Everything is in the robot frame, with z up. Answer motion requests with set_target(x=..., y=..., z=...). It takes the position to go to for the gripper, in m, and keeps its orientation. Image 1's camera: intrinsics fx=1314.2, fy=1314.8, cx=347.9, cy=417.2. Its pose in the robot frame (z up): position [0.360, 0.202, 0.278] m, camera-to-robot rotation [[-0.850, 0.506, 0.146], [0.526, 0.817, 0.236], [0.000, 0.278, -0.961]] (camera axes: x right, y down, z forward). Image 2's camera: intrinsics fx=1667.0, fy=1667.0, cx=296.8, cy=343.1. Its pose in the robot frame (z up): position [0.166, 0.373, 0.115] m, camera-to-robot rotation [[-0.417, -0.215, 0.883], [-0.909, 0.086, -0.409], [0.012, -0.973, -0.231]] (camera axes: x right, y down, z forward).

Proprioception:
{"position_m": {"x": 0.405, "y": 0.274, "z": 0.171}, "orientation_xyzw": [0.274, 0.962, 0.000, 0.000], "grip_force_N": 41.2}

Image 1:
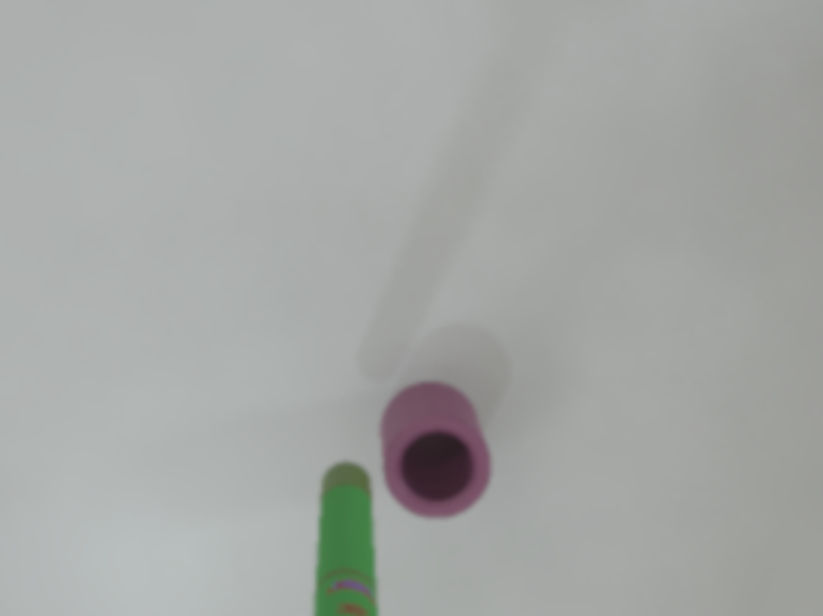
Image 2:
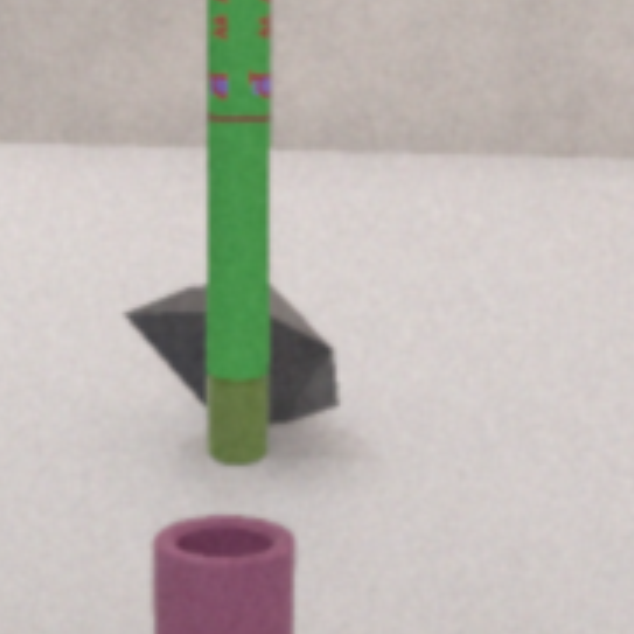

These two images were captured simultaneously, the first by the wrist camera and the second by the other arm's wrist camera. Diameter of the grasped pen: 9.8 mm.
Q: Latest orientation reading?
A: [0.274, 0.962, 0.000, 0.000]
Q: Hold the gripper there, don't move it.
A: set_target(x=0.405, y=0.274, z=0.171)
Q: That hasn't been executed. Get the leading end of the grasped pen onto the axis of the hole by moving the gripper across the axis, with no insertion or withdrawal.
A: set_target(x=0.389, y=0.283, z=0.171)
